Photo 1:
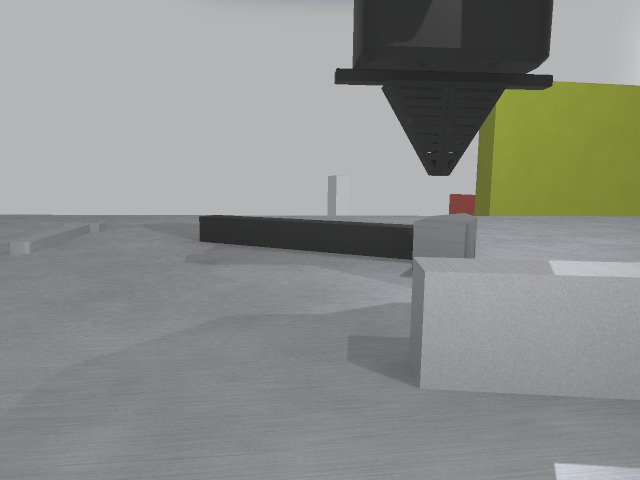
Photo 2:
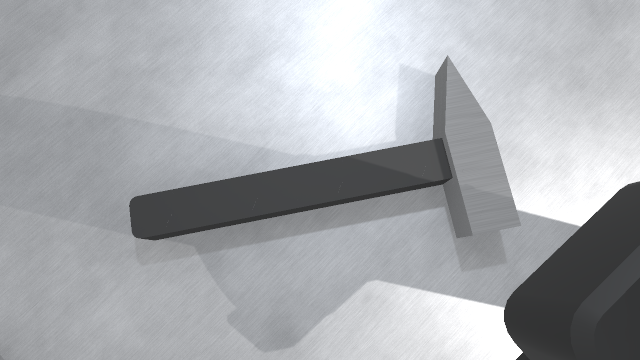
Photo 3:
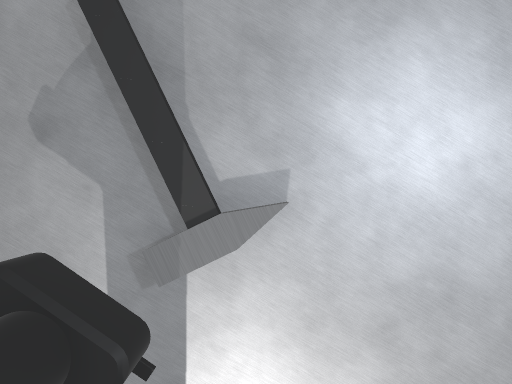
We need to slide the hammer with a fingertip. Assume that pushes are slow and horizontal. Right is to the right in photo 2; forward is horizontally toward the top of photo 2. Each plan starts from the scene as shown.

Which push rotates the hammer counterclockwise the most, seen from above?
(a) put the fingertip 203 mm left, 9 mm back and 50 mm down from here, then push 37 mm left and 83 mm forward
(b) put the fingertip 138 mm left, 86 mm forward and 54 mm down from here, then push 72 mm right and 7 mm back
(b)
